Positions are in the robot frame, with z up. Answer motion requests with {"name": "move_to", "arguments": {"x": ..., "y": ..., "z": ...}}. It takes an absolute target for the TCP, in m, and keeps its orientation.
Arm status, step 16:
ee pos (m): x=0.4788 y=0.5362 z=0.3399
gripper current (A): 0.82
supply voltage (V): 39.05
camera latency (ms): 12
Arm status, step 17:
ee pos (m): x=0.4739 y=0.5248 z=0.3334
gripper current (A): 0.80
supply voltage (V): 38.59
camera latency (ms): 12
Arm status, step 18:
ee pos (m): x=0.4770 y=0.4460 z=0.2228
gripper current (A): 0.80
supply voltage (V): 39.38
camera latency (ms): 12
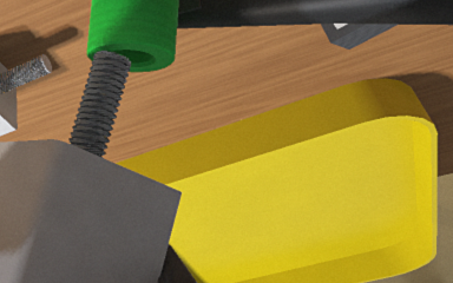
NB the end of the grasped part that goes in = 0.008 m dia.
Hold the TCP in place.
{"name": "move_to", "arguments": {"x": 0.4770, "y": 0.4460, "z": 0.2228}}
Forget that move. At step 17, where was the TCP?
x=0.4739 y=0.5248 z=0.3334
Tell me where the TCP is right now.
x=0.4770 y=0.4460 z=0.2228
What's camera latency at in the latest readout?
12 ms
